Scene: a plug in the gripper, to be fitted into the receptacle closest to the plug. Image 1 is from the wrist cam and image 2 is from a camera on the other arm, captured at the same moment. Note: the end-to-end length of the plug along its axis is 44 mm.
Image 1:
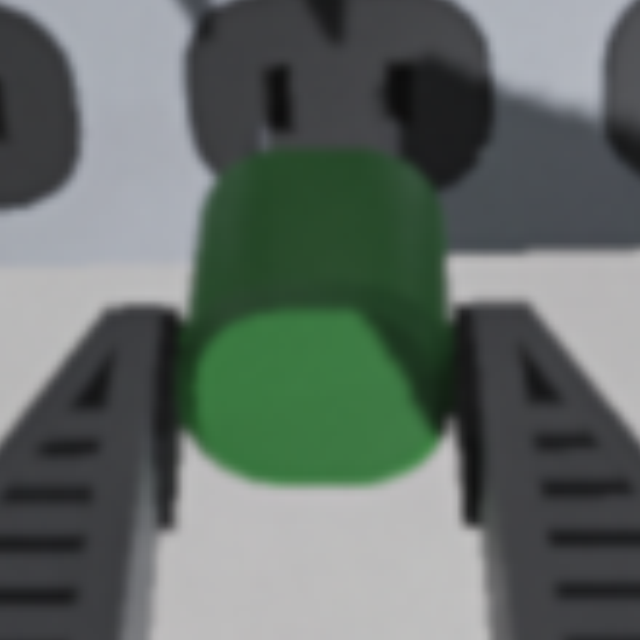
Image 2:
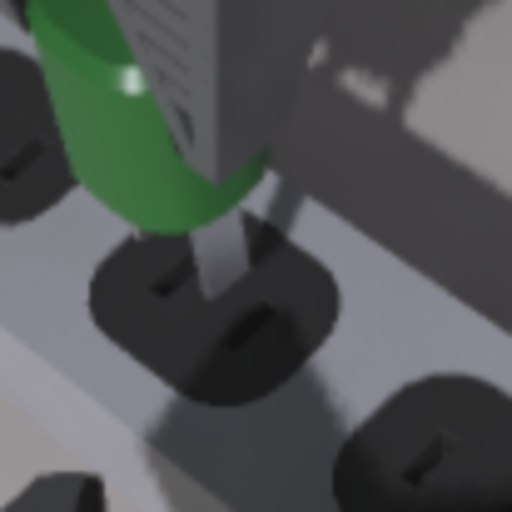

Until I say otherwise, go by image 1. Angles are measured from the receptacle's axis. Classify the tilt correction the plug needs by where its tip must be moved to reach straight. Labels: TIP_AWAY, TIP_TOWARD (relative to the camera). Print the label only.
TIP_TOWARD
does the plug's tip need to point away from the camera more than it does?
no
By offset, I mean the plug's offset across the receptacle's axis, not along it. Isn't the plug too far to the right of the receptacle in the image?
No
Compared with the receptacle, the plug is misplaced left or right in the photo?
Left
